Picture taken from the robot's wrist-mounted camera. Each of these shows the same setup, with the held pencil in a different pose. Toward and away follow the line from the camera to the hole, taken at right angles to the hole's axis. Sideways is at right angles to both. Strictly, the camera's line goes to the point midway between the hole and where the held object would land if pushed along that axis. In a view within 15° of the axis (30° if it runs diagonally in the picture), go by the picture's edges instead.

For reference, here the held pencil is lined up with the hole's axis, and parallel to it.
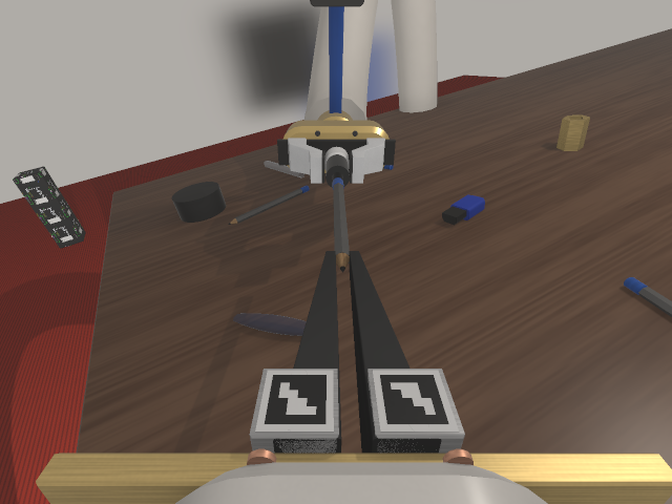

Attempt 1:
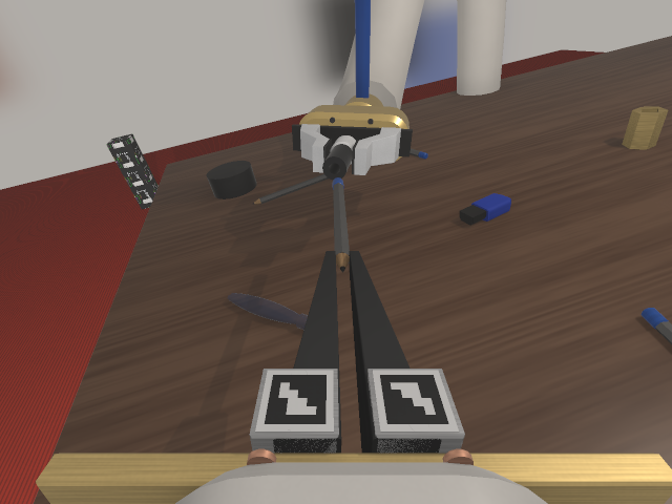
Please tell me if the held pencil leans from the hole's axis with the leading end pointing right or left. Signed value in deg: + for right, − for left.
-9
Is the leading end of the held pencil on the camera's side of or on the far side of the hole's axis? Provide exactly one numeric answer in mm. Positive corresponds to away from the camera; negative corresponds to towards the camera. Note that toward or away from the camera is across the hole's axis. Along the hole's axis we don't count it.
3.9

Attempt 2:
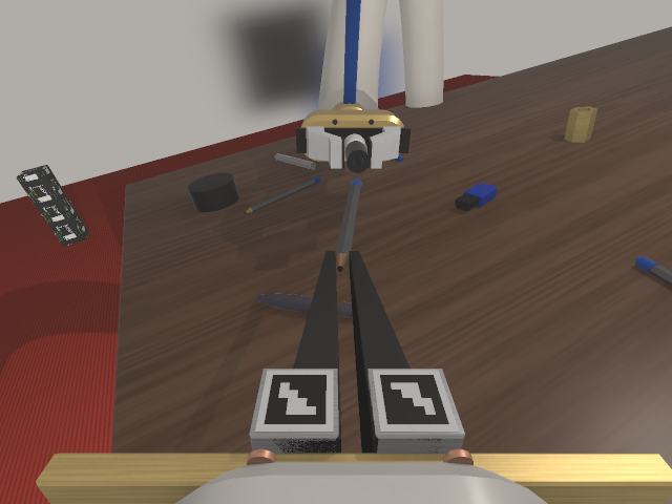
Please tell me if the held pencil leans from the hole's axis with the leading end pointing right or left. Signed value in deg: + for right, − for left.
7
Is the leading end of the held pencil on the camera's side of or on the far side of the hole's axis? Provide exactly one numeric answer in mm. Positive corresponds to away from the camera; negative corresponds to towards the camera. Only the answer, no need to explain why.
7.0

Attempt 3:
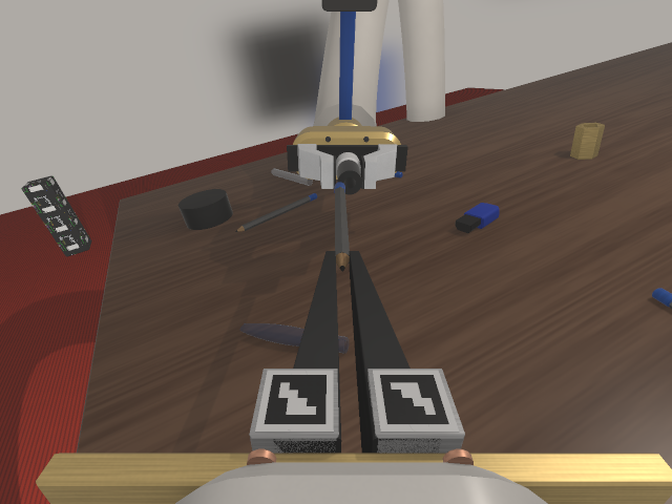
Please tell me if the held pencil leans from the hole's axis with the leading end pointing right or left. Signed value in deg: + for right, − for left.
0
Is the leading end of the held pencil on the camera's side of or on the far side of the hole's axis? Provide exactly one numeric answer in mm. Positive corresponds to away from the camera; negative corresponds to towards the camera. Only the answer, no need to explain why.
1.8

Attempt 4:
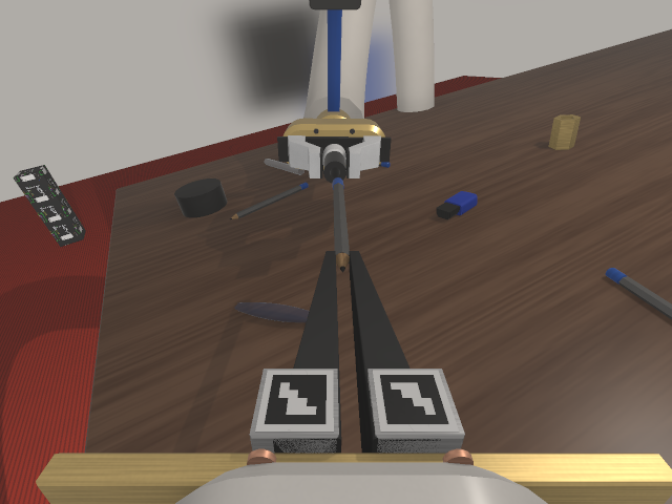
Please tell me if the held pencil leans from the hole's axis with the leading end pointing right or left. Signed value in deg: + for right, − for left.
0
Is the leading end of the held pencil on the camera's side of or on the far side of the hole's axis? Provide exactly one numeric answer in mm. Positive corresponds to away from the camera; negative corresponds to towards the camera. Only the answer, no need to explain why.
-0.6

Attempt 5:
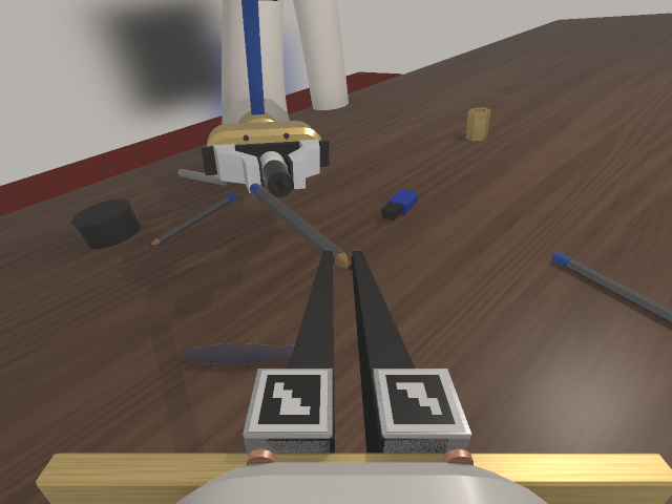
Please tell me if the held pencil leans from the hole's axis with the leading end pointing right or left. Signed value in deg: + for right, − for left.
-16

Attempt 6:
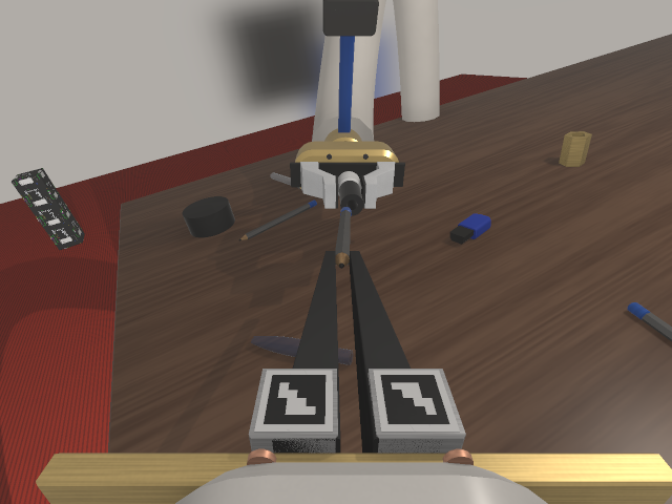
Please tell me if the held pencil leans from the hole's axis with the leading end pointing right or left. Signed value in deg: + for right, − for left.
2
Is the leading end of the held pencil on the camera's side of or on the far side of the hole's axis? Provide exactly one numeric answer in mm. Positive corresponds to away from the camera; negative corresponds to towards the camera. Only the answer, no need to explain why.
-0.8
